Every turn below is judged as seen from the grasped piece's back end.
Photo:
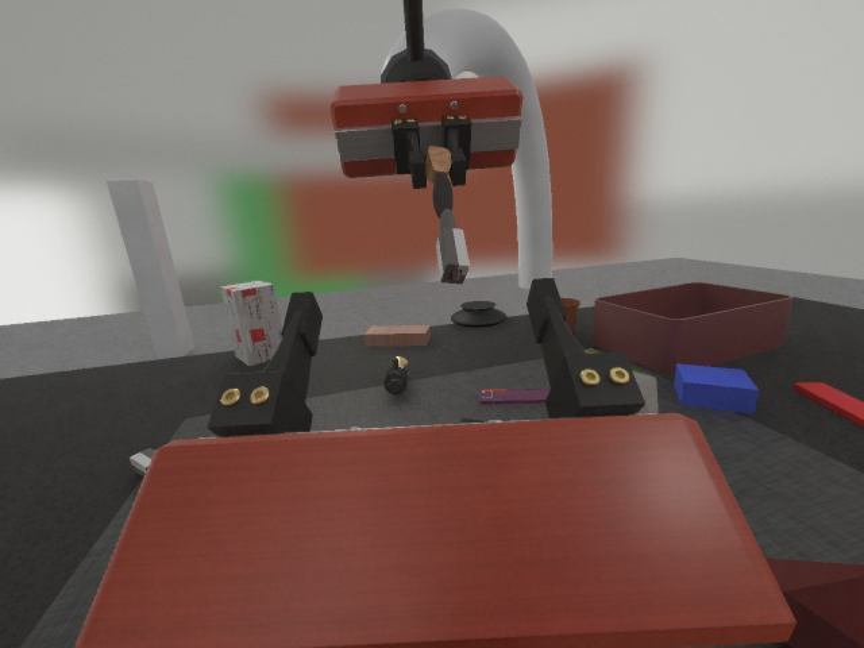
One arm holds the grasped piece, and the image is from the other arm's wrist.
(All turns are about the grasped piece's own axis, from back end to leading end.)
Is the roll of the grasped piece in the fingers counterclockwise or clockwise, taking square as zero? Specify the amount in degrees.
counterclockwise, 14°
